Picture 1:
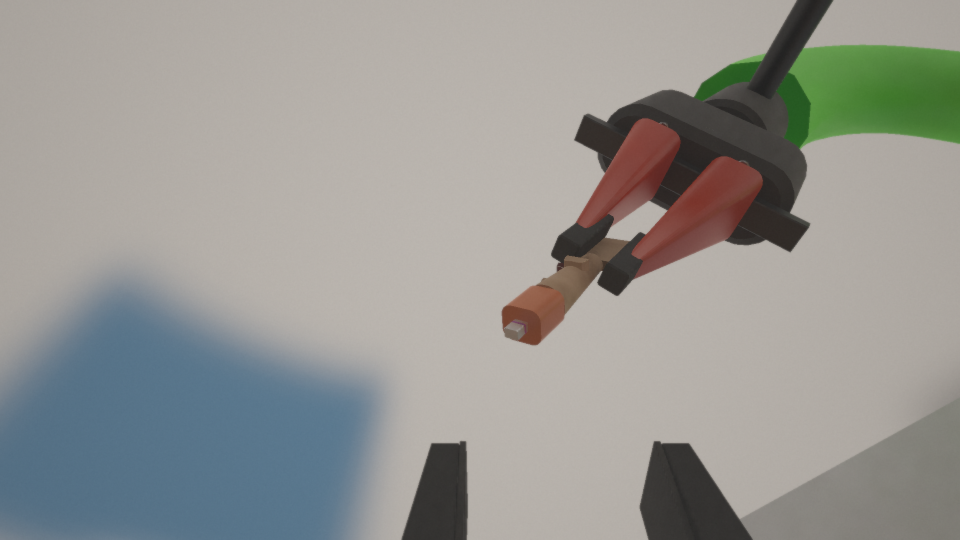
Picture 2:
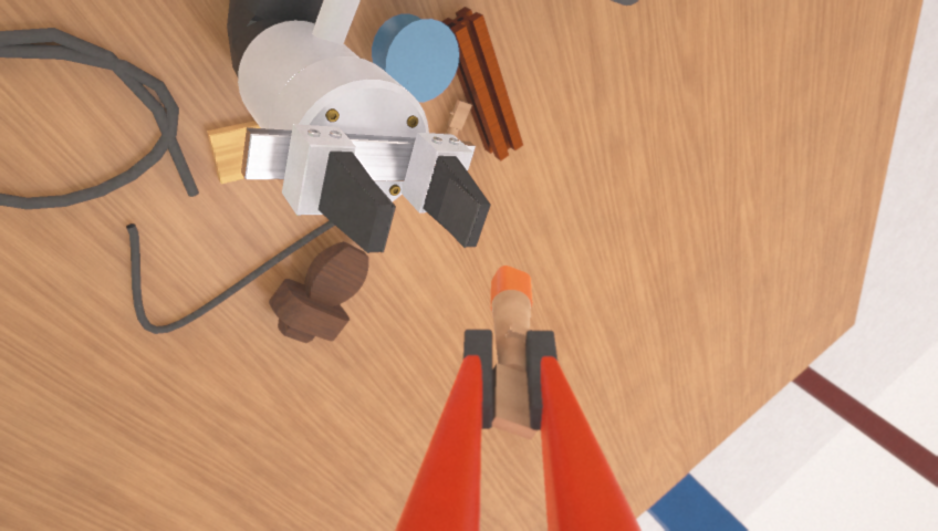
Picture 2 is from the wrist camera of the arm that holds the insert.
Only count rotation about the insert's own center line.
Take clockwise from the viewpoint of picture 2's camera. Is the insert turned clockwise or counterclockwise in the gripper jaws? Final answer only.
clockwise
